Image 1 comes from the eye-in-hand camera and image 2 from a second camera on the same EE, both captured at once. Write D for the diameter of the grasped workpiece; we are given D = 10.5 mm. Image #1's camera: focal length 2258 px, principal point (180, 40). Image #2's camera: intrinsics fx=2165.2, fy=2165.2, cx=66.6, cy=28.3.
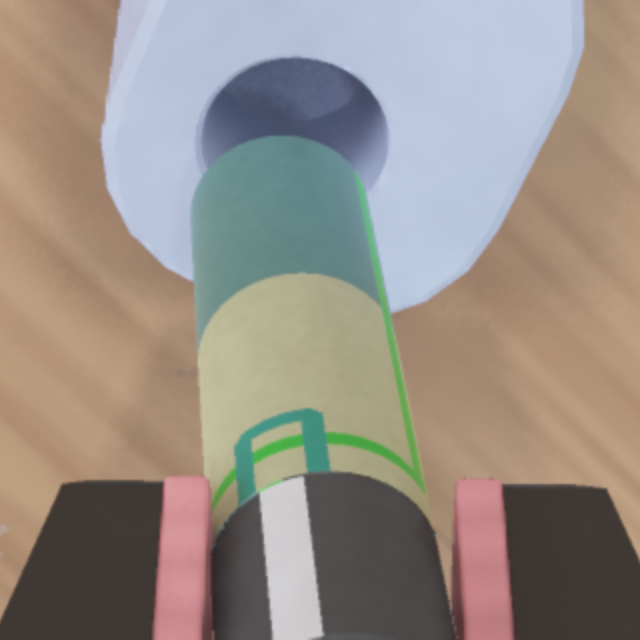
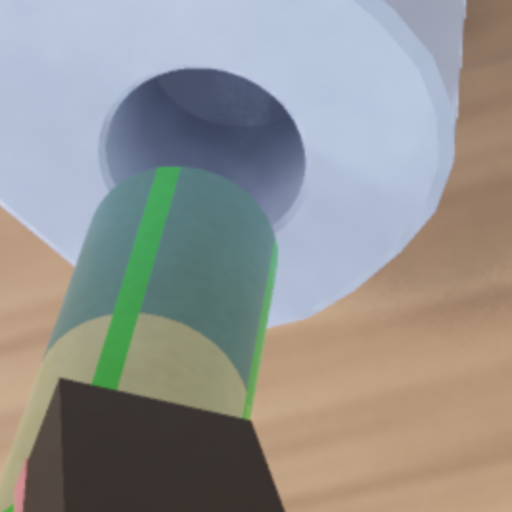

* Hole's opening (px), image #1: (295, 144)
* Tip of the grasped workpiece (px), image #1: (278, 211)
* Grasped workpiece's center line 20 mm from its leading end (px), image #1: (304, 406)
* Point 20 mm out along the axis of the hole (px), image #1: (299, 318)
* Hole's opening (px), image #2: (203, 160)
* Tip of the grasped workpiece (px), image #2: (182, 248)
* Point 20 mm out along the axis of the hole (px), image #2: (147, 361)
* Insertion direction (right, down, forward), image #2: [0.19, -0.44, 0.87]
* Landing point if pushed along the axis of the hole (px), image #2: (202, 176)
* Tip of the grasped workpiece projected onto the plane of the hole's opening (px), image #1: (278, 149)
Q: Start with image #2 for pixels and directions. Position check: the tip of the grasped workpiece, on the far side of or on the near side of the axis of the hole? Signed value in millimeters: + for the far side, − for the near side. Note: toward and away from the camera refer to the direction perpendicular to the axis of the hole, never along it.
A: 1.1
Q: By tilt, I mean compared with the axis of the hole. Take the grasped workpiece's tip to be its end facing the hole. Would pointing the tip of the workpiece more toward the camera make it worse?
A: No
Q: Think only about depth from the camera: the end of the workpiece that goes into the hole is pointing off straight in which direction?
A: Away from the camera
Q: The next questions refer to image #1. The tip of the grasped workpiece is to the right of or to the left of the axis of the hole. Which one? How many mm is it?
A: 1.1 mm left
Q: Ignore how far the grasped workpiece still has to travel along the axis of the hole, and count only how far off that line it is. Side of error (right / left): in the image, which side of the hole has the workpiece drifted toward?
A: Left
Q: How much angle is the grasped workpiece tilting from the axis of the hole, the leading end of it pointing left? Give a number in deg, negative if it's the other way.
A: 3
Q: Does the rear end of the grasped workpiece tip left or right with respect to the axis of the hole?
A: Right
